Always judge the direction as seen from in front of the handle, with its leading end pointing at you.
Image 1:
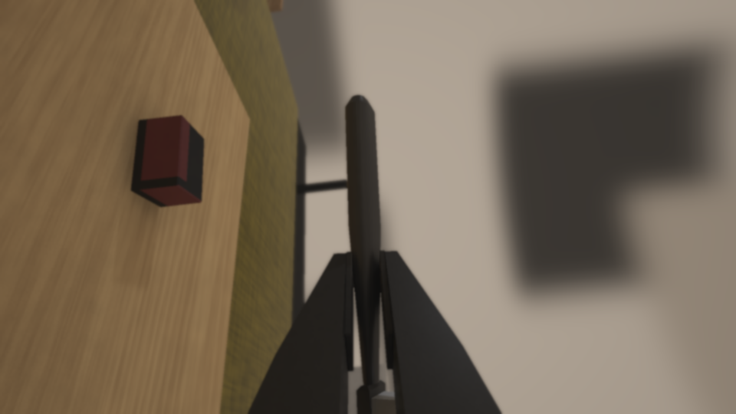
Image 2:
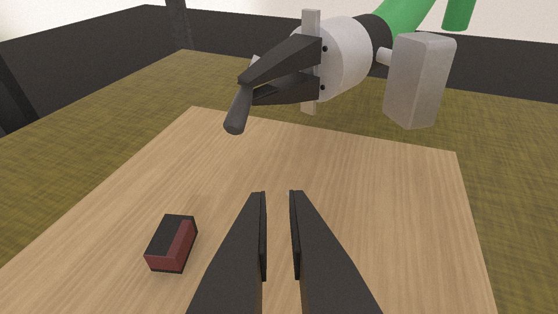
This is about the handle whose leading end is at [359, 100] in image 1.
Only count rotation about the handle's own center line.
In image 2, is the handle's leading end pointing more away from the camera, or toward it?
toward
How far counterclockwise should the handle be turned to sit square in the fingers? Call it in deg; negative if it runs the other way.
25.8
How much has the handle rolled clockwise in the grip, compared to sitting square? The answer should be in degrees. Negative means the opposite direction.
25.8
